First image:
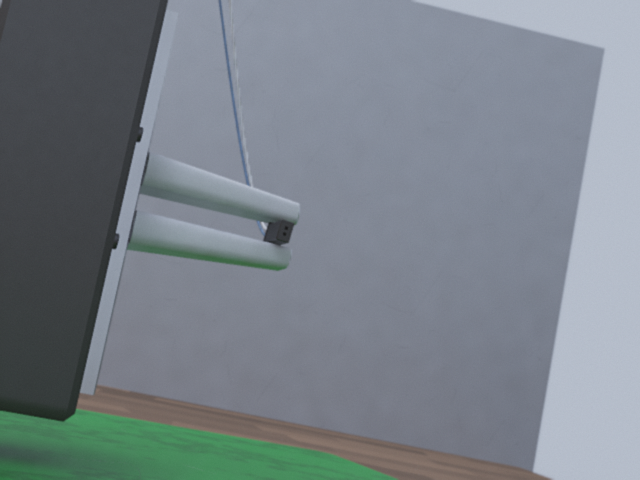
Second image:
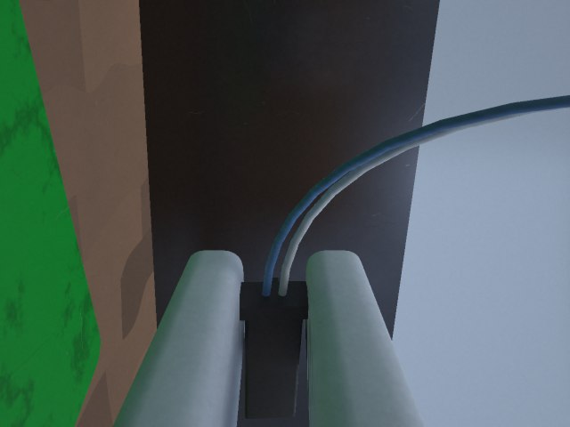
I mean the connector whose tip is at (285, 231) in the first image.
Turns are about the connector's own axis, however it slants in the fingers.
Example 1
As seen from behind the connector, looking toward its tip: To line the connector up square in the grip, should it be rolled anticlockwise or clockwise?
clockwise
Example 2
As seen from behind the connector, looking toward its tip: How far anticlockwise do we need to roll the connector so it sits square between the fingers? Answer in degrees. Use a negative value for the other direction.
-5.1
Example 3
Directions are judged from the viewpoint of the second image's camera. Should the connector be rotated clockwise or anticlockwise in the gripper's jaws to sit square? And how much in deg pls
clockwise, 5.1°
